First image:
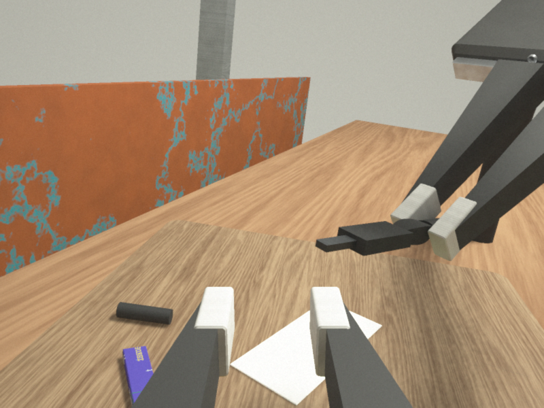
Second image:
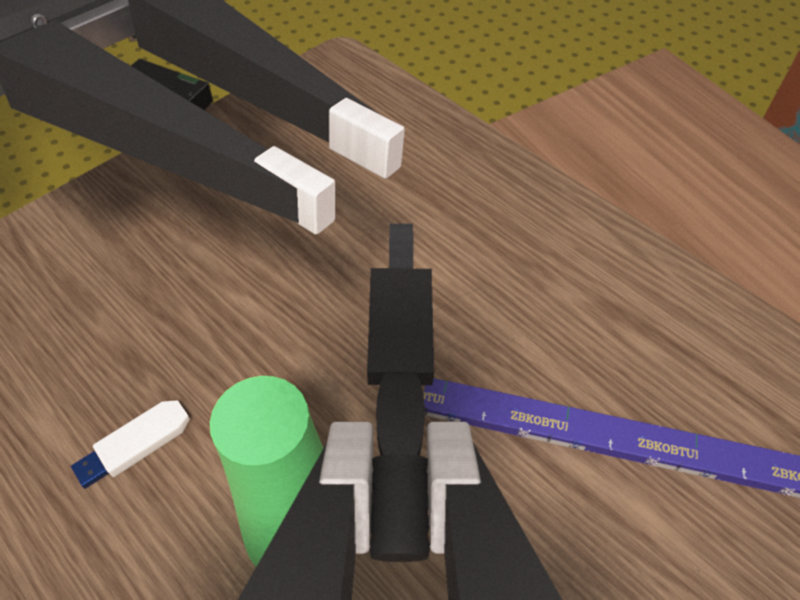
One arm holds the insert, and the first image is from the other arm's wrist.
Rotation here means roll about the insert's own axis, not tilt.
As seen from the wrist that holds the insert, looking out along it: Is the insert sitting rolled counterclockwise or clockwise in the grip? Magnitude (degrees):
Clockwise, 1°
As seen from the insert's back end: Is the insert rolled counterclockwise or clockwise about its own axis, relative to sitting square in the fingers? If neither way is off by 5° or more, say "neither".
neither
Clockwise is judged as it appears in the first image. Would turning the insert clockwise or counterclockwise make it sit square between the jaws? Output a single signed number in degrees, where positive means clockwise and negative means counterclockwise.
1
